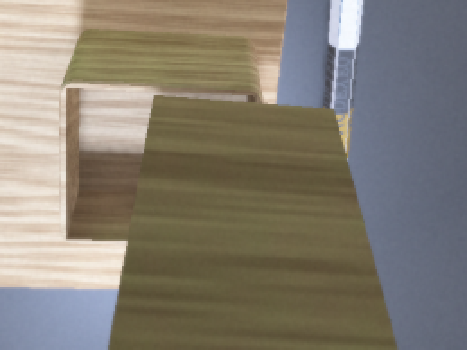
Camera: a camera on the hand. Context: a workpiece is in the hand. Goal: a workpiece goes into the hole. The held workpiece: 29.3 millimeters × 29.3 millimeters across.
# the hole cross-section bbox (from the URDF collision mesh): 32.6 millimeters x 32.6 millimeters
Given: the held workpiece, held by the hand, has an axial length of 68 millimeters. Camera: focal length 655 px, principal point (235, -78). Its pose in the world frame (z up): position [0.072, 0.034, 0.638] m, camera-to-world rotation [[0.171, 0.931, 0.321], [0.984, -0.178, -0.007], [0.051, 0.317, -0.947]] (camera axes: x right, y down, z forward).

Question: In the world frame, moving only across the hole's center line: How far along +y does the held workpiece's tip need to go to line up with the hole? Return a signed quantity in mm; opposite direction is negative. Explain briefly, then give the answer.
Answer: Move right ≈ -13.4 mm, along [0.20, 0.98, 0.00]
Move to the far side ≈ 4.5 mm, along [0.98, -0.20, 0.00]
y: -13.4 × 0.98 + 4.5 × -0.2 = -14.0 mm
So: -14.0

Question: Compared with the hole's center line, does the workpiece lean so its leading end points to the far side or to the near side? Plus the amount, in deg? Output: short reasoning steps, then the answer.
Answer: If it were straight, the workpiece would be seen about 40° from end-on
It's seen about 40° from end-on
Its tail end leans 40 - 40 = 0°
So: 0°

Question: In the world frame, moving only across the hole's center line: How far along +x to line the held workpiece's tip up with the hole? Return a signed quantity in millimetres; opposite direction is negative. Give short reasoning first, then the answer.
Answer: Move right ≈ -13.4 mm, along [0.20, 0.98, 0.00]
Move to the far side ≈ 4.5 mm, along [0.98, -0.20, 0.00]
x: -13.4 × 0.2 + 4.5 × 0.98 = 1.7 mm
So: 1.7

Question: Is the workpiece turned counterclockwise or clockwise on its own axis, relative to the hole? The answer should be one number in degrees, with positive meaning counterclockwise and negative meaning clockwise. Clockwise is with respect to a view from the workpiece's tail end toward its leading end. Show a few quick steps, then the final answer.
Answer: Across its leading end, its midline runs from (153, 167) to (316, 179)
Matched to the hole, that would run from (153, 168) to (316, 177)
So it's rolled about 1° clockwise
So: -1

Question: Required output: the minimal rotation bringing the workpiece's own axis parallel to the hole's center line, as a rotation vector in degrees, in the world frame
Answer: [-2, 0, 0]

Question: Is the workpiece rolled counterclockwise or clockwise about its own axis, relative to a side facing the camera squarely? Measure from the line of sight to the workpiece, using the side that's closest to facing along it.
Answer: Clockwise

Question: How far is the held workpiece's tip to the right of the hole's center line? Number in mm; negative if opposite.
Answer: 13.4

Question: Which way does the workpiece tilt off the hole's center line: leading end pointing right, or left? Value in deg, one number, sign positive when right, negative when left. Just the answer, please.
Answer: 2

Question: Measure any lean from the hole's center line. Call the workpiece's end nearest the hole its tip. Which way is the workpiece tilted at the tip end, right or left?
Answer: Right

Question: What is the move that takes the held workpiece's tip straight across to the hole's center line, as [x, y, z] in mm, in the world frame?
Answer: [1.7, -14.1, 0.0]

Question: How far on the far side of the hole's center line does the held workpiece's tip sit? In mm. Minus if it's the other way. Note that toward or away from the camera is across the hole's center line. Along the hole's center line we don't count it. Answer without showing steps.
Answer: -4.5

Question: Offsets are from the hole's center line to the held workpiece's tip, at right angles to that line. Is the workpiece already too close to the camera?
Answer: Yes

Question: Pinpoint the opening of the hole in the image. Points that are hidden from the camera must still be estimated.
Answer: (158, 169)

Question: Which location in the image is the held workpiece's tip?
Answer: (235, 173)

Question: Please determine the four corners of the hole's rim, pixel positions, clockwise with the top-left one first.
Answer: (66, 87), (256, 95), (240, 243), (66, 239)

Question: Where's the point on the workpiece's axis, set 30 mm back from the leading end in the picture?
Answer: (238, 334)

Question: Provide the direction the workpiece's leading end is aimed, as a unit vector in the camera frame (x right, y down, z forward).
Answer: [-0.01, -0.32, 0.95]

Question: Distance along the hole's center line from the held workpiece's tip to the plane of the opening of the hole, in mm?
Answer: 6.5 mm

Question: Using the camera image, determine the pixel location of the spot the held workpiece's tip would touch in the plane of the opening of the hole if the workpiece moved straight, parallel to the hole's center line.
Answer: (233, 148)

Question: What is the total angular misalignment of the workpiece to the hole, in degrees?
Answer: 2°
